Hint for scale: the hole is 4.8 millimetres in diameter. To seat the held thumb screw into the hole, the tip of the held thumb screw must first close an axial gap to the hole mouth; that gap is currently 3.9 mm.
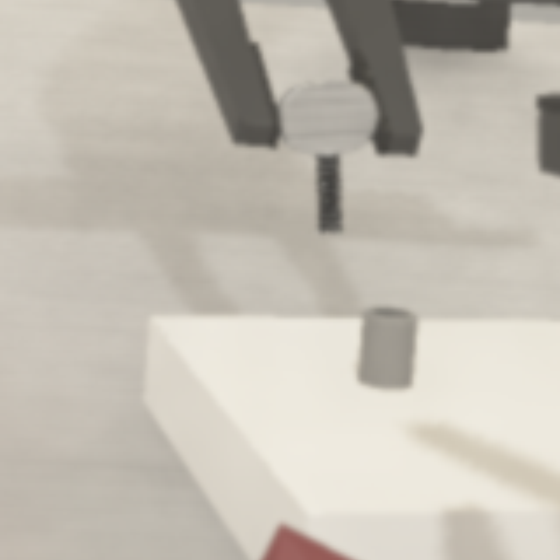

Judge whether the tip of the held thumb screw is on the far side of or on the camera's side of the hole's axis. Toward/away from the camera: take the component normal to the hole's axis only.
Far side
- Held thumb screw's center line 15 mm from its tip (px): [327, 129]
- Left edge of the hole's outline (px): [372, 310]
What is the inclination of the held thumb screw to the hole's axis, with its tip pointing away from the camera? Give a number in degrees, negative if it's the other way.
-2
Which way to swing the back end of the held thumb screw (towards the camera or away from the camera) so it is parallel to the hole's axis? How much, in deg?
2° towards
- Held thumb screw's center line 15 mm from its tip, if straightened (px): [338, 130]
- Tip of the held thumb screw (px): [330, 232]
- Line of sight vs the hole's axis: 77°
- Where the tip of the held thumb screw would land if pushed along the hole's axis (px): [328, 258]
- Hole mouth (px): [390, 312]
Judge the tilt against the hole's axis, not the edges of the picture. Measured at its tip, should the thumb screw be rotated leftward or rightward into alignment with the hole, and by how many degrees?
Leftward, 6°
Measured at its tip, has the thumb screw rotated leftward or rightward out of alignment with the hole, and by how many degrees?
Rightward, 6°
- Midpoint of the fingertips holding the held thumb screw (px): [330, 140]
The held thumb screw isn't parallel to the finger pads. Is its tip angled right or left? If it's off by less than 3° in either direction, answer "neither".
Right
